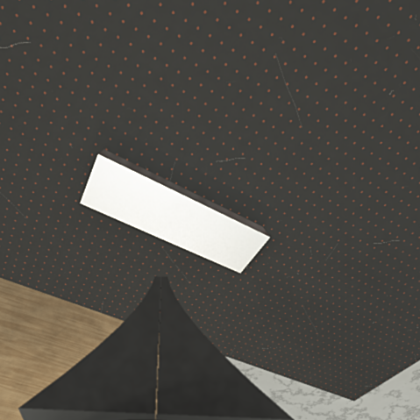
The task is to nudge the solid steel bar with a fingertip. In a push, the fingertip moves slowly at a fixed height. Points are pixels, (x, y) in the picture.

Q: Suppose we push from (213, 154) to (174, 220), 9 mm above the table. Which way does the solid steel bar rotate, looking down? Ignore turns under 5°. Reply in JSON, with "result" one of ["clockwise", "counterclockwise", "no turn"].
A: {"result": "no turn"}
